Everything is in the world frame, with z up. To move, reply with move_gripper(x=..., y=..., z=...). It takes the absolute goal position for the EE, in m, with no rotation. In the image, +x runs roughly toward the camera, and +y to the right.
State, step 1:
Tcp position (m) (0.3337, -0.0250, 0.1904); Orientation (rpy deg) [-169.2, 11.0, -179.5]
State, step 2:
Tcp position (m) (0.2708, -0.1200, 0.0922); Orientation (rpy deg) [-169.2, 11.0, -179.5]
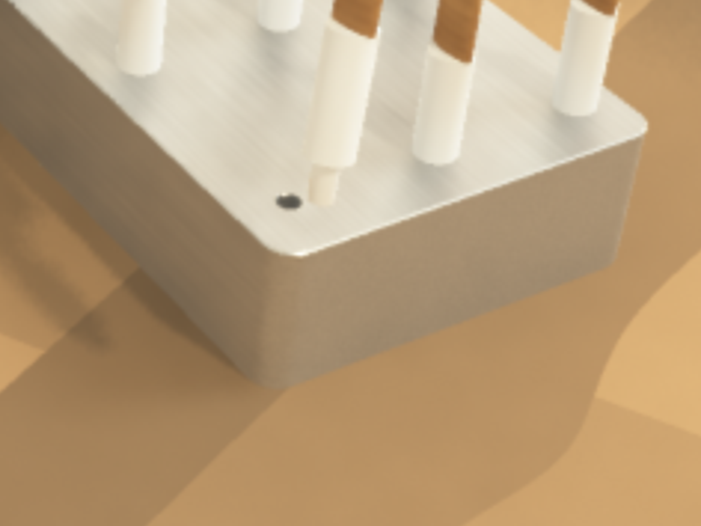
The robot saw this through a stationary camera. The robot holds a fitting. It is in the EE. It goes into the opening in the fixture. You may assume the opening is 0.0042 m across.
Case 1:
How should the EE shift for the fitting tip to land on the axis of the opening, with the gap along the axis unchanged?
move_gripper(x=0.2392, y=-0.1204, z=0.0922)
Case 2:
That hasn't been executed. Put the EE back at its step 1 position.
move_gripper(x=0.3337, y=-0.0250, z=0.1904)
